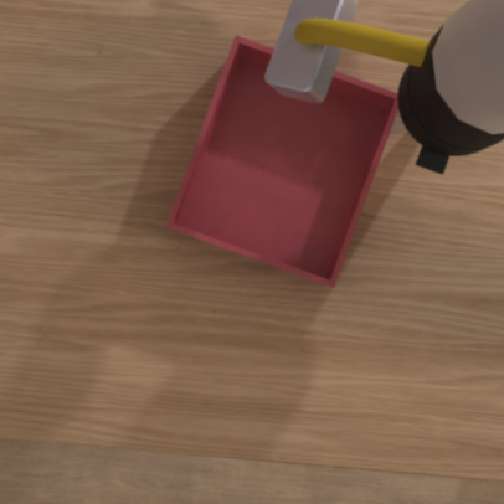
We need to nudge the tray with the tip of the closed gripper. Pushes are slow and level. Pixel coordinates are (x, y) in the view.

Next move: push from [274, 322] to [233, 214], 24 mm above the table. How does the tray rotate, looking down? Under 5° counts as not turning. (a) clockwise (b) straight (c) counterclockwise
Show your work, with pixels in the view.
In the view, it goes mostly up.
The center of mass is at [283, 165].
The push's line passes left of the center of mass.
Pushing up, left of the center of mass, turns it clockwise.
Answer: a
